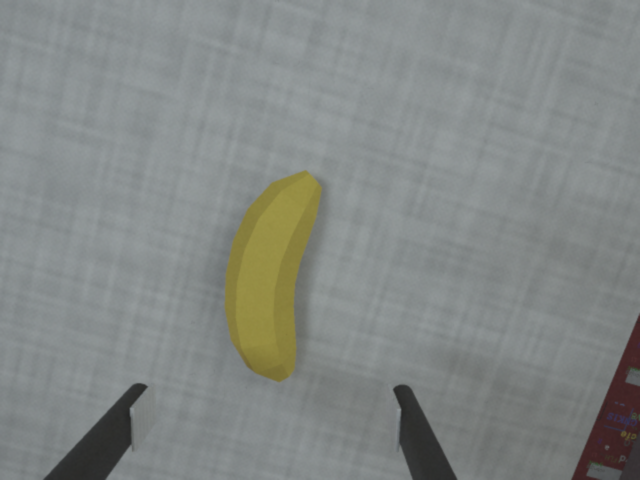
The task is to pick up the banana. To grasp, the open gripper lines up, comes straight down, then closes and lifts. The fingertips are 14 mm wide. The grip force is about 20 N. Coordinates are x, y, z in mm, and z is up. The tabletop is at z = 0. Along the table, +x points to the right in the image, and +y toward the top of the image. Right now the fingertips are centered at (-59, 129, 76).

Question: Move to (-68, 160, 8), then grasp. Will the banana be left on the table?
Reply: No

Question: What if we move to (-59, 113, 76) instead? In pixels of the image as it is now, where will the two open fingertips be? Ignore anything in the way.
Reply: (158, 444) and (385, 444)

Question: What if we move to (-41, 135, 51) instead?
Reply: (226, 353) and (418, 354)

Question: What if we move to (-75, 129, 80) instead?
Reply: (101, 409) and (340, 410)

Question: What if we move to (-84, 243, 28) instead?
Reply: (131, 91) and (314, 96)

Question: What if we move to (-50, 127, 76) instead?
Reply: (184, 406) and (413, 407)

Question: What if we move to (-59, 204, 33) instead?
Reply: (188, 183) and (370, 187)

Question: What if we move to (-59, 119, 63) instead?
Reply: (172, 405) and (378, 406)
